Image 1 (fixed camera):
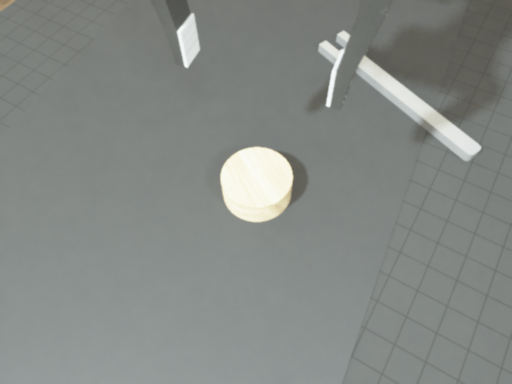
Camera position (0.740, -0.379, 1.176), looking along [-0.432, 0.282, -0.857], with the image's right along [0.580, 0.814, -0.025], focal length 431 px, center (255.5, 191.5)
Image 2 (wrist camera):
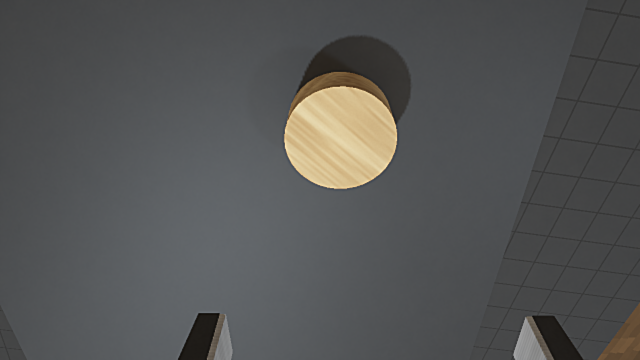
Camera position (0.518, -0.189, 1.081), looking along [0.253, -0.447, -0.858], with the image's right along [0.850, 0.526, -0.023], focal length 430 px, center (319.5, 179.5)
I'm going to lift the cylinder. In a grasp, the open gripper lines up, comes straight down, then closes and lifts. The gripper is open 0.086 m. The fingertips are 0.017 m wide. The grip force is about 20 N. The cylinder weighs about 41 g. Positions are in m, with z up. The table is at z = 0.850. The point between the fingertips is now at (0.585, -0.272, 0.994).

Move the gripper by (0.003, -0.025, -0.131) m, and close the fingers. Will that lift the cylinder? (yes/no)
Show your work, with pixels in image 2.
Open fingertips: (260, 177) and (407, 177)
Their height above the table: 0.013 m
Way in: clear.
The fingers overlap it by 0.011 m from their tips.
They meet a corner or a slope.
That's too steep for friction to hold.
Answer: no

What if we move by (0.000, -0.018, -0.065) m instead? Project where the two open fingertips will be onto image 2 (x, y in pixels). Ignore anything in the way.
(242, 236) and (434, 237)

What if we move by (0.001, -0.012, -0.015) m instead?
(225, 319) and (478, 321)
